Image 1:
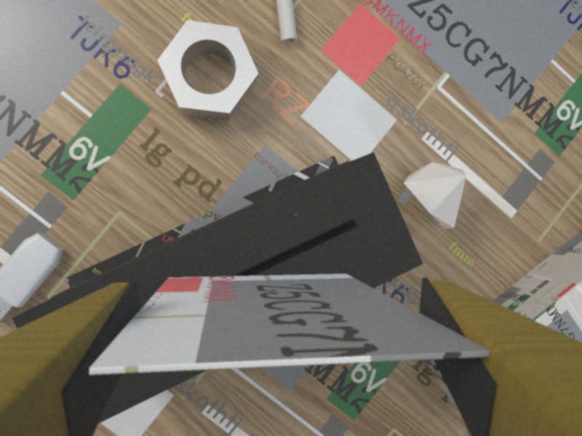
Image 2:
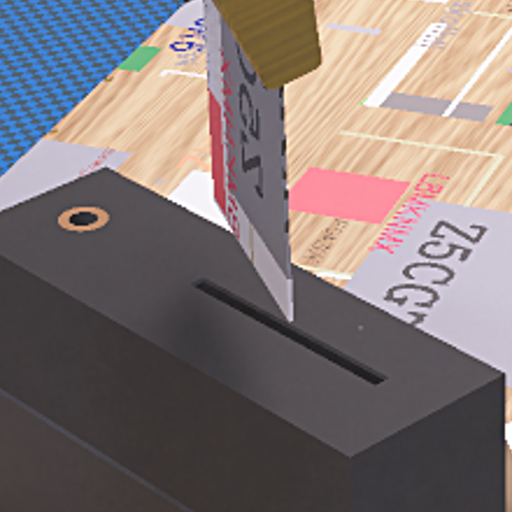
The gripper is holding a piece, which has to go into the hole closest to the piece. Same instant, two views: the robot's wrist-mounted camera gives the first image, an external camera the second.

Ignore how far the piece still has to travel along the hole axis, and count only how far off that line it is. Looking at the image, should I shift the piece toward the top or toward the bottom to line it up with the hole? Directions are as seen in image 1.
Shift it toward the top of the image.
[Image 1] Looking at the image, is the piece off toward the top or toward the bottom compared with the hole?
It's off toward the bottom of the image.
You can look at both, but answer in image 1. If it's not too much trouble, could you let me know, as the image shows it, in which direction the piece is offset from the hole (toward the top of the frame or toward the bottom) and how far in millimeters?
Toward the bottom of the frame, 4.4 mm
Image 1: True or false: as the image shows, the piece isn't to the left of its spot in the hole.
False
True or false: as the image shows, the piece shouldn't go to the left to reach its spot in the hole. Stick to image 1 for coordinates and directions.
True
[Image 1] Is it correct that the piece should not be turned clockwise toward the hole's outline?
Yes
